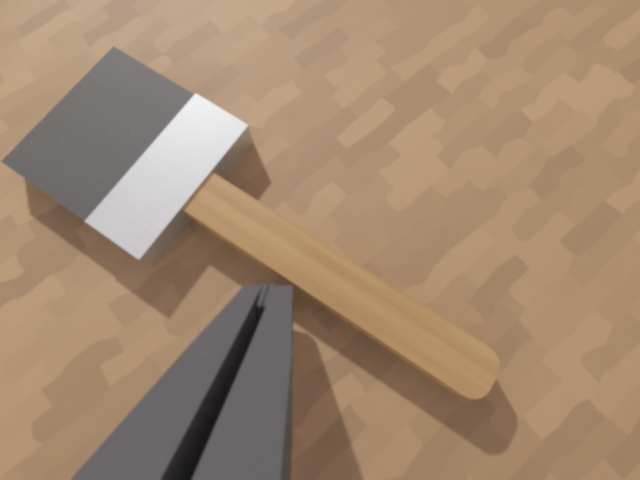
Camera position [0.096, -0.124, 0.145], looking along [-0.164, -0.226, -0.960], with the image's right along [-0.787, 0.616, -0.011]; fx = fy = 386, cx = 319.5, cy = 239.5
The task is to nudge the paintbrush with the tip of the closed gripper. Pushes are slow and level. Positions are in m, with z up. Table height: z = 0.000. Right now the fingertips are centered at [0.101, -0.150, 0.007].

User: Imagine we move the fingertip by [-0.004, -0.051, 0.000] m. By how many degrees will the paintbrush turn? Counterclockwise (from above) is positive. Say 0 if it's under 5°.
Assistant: 11

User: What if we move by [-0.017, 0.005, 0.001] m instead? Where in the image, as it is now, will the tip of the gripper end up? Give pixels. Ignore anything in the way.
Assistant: [315, 283]

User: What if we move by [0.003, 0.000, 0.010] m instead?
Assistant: [258, 302]
